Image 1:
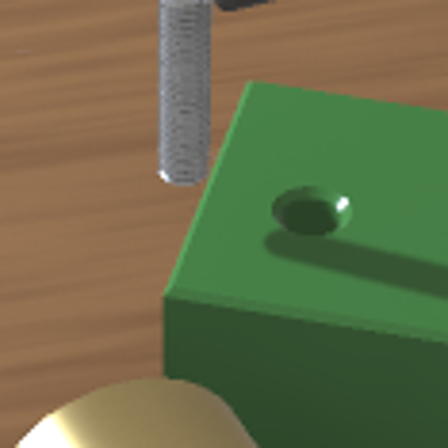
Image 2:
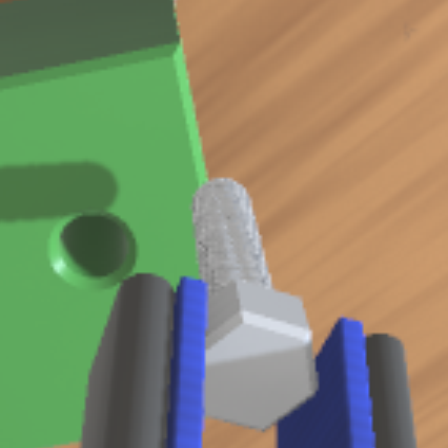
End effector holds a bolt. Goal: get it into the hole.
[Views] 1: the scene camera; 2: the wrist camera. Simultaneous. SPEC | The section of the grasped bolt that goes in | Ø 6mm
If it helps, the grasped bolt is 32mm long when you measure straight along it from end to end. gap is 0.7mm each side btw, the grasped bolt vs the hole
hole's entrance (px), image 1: (311, 210)
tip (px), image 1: (183, 171)
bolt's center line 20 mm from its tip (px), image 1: (185, 28)
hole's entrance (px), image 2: (93, 250)
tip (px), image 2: (220, 205)
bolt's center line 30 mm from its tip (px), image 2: (250, 362)
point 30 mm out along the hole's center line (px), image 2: (86, 406)
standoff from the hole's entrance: 6.7 mm
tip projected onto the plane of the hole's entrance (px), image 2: (215, 179)
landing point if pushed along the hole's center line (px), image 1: (183, 217)
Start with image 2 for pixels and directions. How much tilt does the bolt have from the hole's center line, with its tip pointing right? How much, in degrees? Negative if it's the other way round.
0
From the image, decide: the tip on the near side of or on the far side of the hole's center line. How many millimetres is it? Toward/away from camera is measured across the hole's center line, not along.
near side, 7.2 mm
